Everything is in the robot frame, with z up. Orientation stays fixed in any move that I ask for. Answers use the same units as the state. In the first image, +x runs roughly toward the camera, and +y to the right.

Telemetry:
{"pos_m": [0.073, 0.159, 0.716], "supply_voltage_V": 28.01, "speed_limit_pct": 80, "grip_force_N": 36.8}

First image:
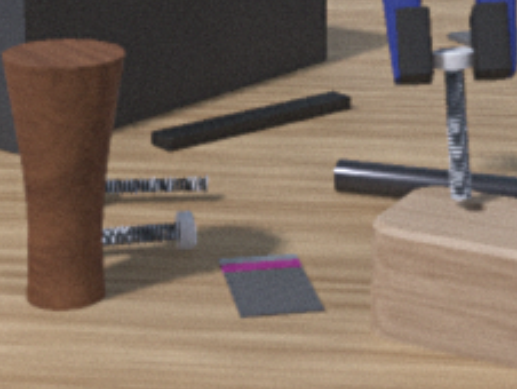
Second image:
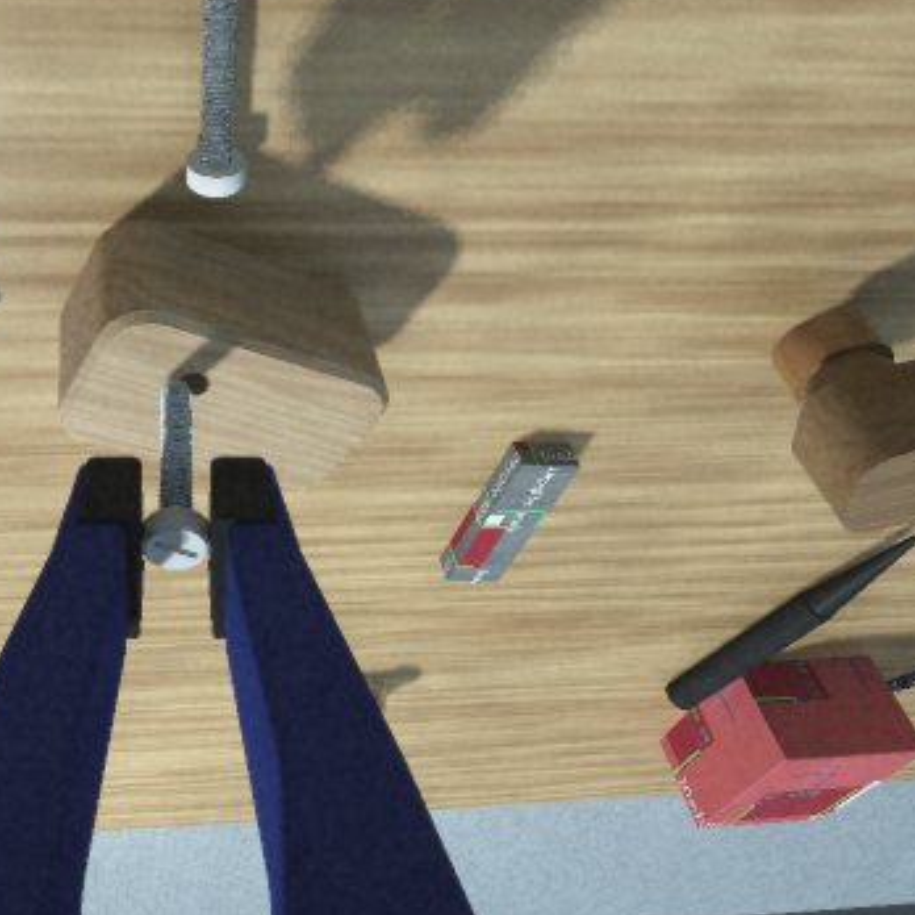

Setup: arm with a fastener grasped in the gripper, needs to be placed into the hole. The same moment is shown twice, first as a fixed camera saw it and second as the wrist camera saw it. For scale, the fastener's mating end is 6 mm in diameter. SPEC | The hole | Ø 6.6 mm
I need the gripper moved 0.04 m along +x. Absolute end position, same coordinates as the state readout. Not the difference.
[0.113, 0.159, 0.716]

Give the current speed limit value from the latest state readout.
80%
